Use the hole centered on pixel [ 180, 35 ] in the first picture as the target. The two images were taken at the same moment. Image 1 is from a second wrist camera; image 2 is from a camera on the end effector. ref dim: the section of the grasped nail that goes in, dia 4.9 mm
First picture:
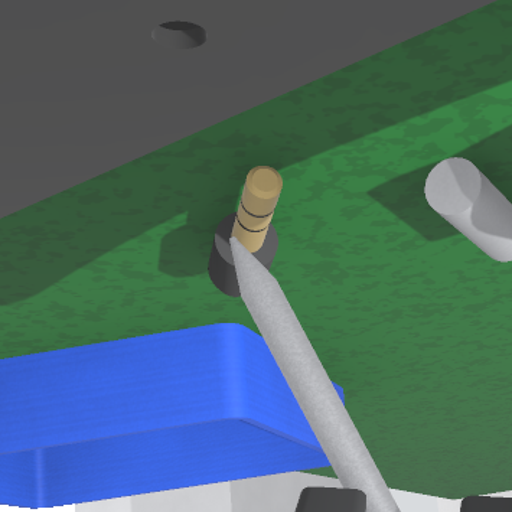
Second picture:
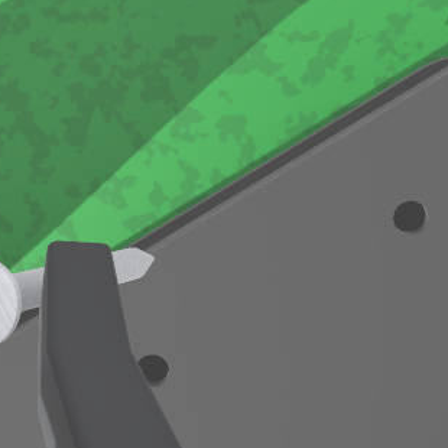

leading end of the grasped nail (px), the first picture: x=232, y=238
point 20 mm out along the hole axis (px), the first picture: x=191, y=205
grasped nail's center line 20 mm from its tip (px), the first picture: x=305, y=374
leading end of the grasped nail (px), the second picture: x=152, y=258
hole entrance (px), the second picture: x=152, y=370
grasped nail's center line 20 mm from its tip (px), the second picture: x=97, y=272
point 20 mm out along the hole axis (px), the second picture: x=148, y=412
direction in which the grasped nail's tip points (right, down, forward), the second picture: [0.44, 0.01, 0.90]
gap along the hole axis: 15.1 mm
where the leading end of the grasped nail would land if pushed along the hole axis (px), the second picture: x=155, y=238
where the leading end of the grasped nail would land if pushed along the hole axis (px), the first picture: x=223, y=129
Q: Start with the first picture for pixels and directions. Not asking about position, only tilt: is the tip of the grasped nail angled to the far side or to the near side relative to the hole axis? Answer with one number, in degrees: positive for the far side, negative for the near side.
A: -2
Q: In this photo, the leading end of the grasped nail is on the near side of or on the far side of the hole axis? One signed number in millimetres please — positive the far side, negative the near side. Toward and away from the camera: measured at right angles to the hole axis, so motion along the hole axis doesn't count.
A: 23.6
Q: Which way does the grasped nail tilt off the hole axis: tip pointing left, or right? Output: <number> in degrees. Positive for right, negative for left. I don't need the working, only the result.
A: -23
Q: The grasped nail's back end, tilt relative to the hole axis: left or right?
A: right
